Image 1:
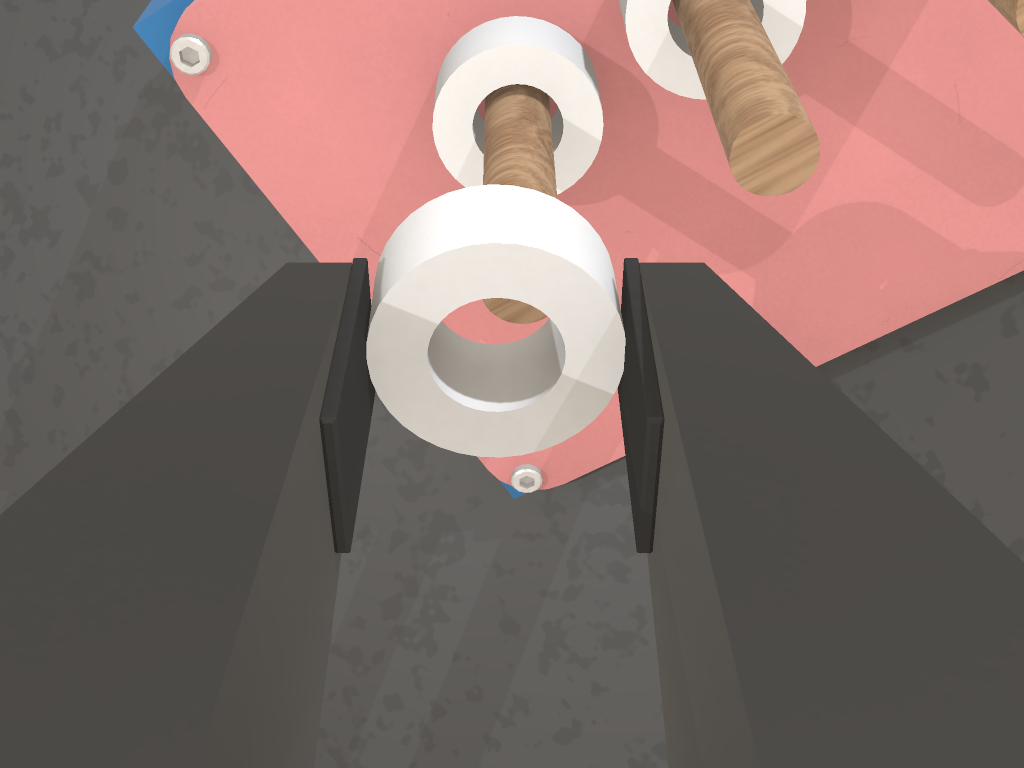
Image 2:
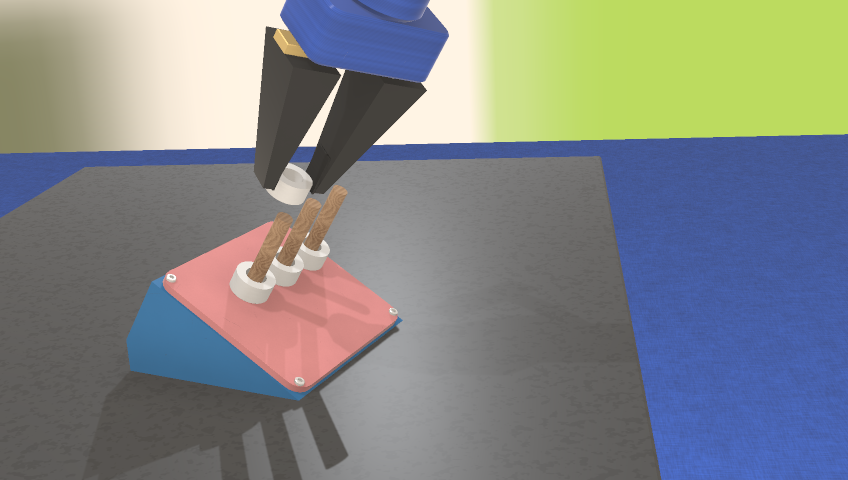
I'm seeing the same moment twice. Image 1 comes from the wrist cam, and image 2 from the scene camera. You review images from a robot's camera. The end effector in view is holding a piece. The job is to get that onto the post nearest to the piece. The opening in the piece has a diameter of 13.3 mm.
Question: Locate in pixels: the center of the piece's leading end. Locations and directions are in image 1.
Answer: (495, 291)
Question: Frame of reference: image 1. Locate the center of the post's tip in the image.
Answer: (522, 288)
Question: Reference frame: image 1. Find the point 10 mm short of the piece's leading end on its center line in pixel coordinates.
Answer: (496, 345)
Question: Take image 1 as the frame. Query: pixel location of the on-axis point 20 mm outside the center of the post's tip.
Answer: (525, 389)
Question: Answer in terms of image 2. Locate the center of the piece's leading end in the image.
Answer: (284, 191)
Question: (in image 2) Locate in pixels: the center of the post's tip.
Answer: (285, 217)
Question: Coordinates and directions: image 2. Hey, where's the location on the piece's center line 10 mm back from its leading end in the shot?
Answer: (291, 178)
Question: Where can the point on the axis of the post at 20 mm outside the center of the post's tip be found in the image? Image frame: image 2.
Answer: (298, 190)
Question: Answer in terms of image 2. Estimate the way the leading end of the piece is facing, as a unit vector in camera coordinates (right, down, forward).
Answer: [-0.45, 0.75, 0.48]
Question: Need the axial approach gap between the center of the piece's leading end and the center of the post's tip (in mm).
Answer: 13 mm
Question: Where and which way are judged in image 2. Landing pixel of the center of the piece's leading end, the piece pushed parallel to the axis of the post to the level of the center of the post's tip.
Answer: (275, 208)
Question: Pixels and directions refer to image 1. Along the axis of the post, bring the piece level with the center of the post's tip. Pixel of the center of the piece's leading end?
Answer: (495, 231)
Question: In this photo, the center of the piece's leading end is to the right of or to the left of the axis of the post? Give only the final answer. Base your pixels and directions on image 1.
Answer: left
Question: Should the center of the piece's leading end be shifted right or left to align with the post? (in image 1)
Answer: right
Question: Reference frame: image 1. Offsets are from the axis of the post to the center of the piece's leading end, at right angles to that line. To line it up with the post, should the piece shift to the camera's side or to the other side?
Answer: the other side
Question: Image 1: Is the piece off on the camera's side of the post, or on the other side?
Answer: the camera's side
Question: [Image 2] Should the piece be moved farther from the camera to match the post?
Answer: No
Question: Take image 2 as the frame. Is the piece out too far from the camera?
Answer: Yes
